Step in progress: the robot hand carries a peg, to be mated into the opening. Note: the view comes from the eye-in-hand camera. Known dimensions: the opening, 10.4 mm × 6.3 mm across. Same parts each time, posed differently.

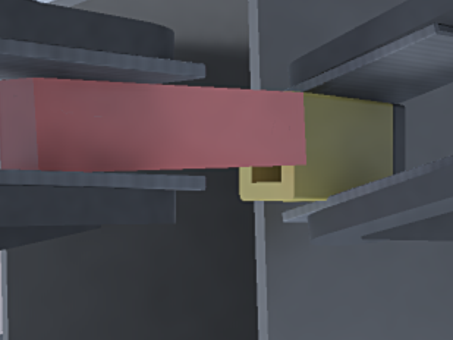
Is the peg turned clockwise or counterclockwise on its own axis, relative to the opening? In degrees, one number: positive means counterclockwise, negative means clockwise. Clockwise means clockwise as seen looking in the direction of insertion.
0.0
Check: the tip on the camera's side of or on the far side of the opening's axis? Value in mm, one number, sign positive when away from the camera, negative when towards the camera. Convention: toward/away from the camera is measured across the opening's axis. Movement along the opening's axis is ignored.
-5
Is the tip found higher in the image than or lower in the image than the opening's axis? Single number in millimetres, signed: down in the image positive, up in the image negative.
-3
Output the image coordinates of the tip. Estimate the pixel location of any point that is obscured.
x=288, y=129
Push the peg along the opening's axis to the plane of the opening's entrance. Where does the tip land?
x=292, y=130
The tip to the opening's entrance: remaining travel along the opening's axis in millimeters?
1 mm

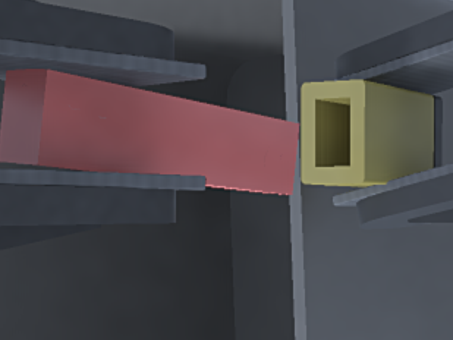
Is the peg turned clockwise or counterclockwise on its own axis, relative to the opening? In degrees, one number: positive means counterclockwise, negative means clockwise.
-4.7
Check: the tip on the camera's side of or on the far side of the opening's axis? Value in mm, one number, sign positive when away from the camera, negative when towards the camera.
0
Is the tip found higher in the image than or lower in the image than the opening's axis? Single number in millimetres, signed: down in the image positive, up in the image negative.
5
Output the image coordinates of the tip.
x=278, y=158
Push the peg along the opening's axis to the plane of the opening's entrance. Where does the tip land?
x=329, y=162
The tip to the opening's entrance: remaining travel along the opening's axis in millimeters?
12 mm
